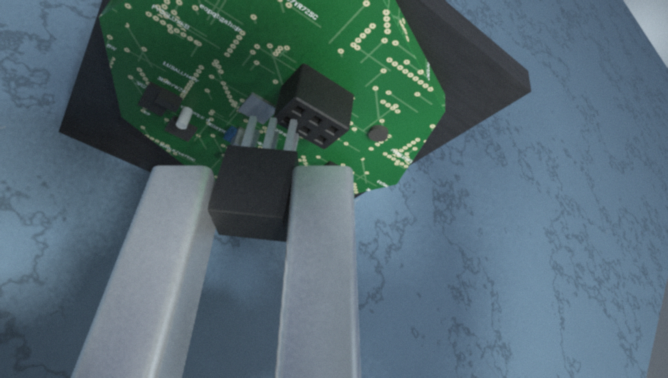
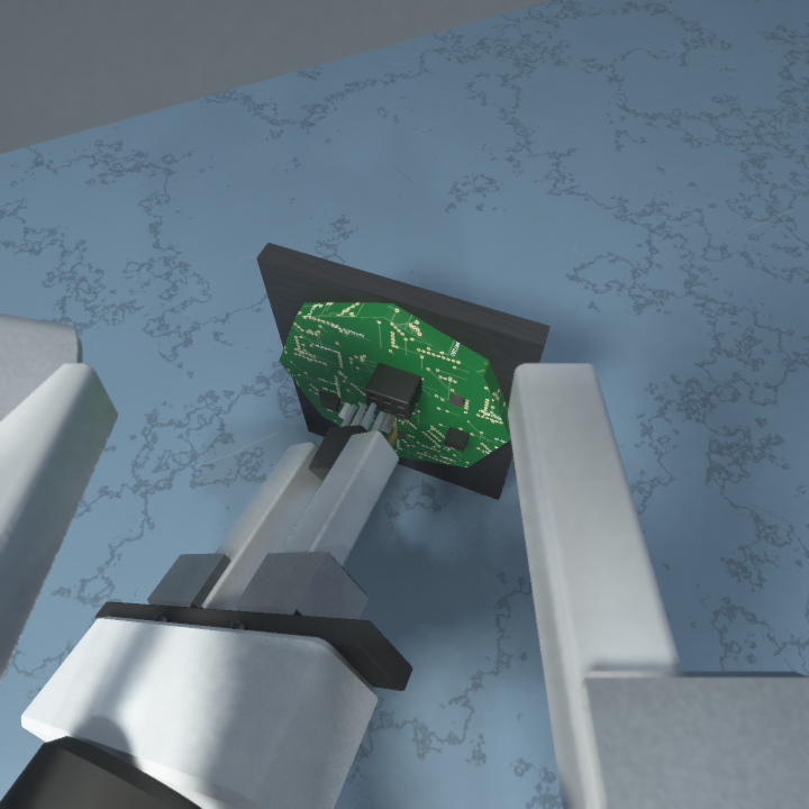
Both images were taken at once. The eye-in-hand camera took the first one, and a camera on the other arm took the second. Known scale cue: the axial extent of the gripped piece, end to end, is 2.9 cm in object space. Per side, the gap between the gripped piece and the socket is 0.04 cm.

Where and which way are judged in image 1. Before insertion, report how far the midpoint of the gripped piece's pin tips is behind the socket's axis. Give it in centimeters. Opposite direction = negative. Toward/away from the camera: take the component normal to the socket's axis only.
0.2
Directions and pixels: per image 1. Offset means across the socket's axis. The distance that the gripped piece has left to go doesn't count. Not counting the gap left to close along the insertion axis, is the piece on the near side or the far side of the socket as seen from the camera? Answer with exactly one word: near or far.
far
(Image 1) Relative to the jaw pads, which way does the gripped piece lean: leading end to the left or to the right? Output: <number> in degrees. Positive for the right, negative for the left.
7
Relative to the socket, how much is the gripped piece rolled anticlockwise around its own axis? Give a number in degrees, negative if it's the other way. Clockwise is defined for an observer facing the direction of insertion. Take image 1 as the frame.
37
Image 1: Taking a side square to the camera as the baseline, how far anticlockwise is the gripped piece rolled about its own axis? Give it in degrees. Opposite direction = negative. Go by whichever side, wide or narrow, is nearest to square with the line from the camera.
16
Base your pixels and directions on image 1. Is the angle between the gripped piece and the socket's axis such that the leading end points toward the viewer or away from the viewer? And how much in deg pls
0°
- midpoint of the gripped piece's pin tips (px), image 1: [275, 126]
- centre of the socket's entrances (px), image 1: [310, 125]
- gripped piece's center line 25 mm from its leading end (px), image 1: [253, 211]
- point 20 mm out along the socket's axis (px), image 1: [297, 191]
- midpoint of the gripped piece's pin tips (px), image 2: [368, 409]
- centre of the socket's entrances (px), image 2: [387, 405]
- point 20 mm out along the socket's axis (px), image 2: [363, 452]
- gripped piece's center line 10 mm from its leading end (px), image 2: [357, 432]
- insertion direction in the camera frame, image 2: [0.37, -0.78, 0.50]
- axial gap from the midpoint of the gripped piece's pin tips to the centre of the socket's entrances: 0.1 cm
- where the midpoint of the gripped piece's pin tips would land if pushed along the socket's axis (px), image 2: [369, 407]
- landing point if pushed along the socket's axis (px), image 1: [275, 123]
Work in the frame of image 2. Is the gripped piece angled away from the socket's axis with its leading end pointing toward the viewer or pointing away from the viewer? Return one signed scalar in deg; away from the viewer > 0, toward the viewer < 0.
0
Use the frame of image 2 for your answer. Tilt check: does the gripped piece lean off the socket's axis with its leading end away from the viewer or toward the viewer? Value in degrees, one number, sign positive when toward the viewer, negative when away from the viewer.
0
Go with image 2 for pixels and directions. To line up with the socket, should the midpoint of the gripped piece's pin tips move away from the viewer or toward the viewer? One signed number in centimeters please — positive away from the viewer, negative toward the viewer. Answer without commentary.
-0.7
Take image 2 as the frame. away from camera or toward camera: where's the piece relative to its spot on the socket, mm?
away from camera, 7 mm
